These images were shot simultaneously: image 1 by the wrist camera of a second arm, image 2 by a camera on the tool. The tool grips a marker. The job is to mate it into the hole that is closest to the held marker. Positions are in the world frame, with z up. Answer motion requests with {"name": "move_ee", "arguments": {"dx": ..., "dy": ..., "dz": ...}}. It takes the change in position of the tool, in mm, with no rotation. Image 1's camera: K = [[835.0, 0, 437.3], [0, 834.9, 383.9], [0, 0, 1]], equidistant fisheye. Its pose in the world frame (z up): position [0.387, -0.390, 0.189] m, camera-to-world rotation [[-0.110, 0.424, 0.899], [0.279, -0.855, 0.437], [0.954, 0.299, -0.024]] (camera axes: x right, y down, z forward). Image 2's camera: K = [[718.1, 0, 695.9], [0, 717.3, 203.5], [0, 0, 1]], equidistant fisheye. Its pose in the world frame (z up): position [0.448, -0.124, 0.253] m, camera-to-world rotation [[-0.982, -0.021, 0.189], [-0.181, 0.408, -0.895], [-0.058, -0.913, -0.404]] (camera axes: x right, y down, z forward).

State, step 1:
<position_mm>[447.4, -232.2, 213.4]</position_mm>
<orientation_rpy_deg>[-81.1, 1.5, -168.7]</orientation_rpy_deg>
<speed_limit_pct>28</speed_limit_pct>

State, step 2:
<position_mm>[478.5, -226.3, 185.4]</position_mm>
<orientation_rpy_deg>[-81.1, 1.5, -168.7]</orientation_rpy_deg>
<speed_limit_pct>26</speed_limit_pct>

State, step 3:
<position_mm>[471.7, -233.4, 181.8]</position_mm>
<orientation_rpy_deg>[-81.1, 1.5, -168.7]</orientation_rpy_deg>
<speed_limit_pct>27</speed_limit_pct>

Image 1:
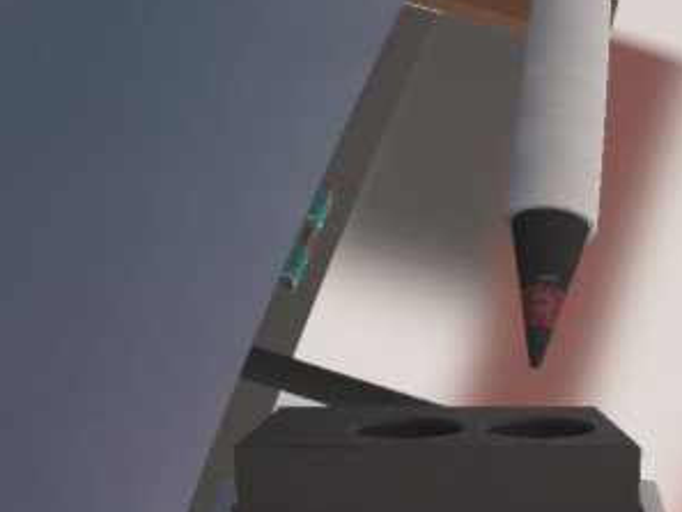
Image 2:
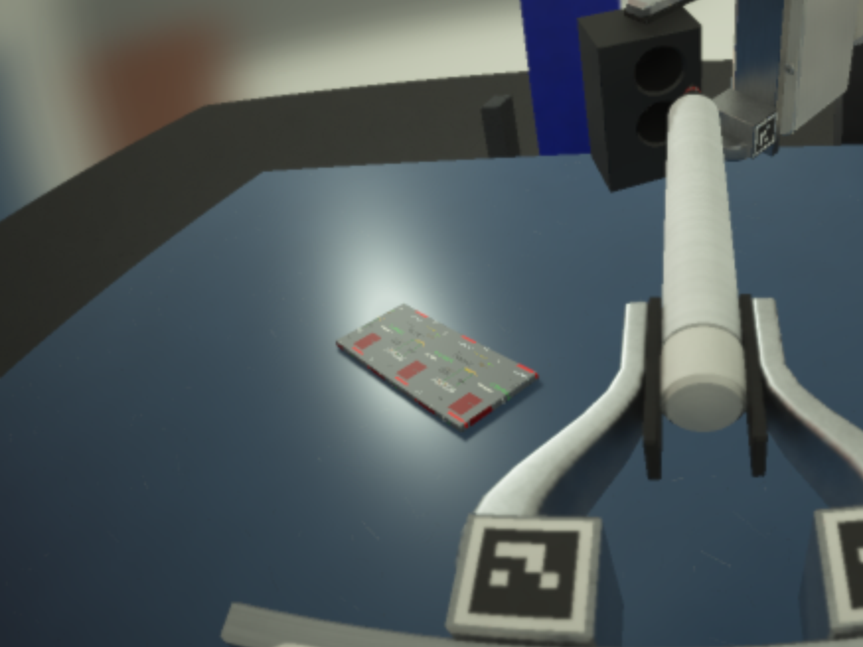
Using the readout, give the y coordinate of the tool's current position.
-233.4
